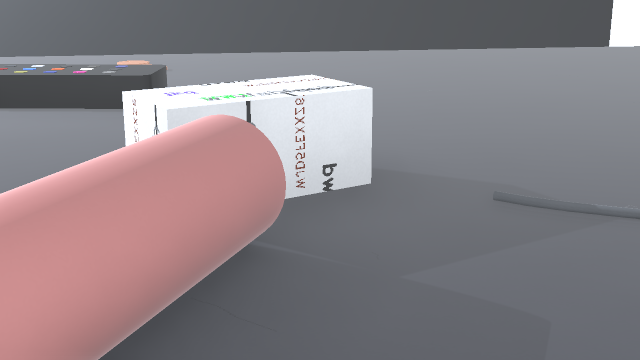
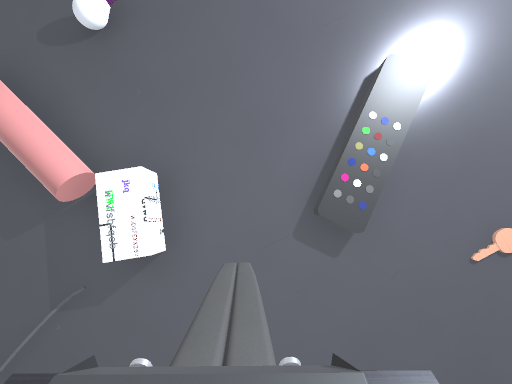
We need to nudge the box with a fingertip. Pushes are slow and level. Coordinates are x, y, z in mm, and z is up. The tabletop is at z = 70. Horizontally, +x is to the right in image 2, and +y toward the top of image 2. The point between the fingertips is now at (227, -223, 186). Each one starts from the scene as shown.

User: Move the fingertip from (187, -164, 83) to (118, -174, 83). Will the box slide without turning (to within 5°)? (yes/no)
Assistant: no

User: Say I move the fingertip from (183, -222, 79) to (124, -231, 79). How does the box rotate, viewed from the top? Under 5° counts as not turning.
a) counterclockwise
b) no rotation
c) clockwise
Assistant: c

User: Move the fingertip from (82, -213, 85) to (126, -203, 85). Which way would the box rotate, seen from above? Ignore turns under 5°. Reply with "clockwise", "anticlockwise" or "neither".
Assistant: anticlockwise

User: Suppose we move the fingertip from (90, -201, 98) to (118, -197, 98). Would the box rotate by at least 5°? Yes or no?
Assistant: No

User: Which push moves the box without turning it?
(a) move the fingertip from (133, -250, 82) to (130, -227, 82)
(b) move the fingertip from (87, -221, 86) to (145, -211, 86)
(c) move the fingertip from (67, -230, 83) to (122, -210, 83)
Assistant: (a)

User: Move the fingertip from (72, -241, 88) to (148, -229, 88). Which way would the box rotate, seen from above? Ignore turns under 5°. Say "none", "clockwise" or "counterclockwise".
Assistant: counterclockwise
